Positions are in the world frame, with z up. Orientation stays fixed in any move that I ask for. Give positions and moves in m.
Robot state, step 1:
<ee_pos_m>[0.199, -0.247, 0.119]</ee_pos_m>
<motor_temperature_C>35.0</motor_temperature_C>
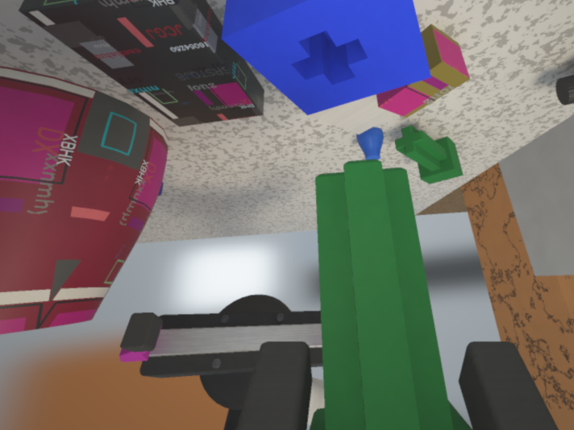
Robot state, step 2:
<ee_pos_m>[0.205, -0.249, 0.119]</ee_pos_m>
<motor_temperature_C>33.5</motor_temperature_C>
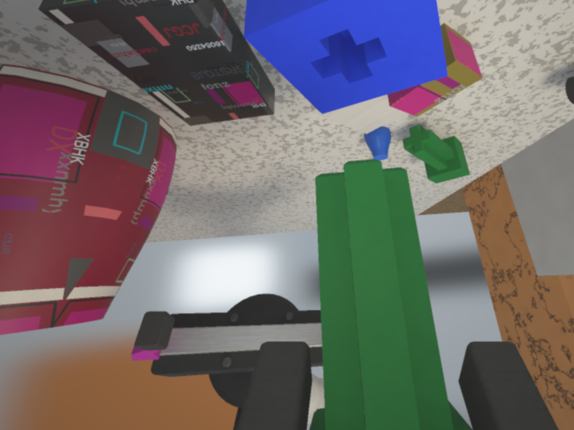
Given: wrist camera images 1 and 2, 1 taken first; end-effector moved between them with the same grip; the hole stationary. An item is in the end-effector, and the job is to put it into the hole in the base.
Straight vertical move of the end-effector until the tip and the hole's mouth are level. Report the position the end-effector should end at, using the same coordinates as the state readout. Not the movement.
[0.205, -0.249, 0.080]
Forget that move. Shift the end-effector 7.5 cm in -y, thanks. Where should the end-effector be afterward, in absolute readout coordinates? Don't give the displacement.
[0.205, -0.324, 0.119]
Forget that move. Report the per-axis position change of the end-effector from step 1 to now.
[0.006, -0.002, 0.000]
